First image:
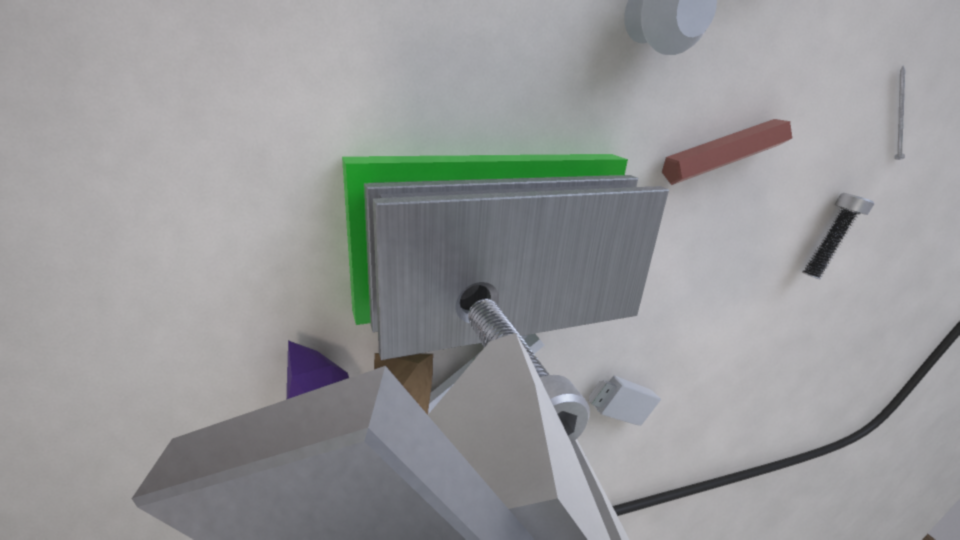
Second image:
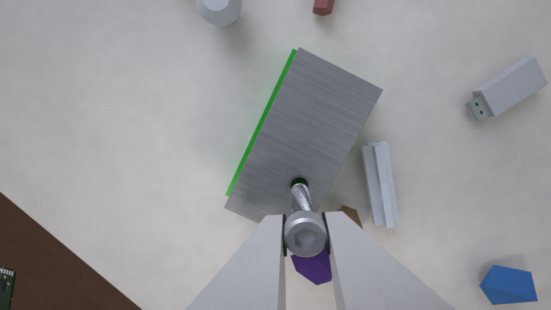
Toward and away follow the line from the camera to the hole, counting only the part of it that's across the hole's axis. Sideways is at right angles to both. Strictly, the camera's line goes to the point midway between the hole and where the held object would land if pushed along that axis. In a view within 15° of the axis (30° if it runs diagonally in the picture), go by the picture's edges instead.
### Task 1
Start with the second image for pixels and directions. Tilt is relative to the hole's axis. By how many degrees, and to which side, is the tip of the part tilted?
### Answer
2° to the right

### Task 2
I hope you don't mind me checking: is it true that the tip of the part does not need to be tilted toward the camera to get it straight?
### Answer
Yes

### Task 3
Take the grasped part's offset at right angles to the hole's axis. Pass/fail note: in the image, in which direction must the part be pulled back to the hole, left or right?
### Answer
Right

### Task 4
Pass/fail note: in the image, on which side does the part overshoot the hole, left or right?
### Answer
Left
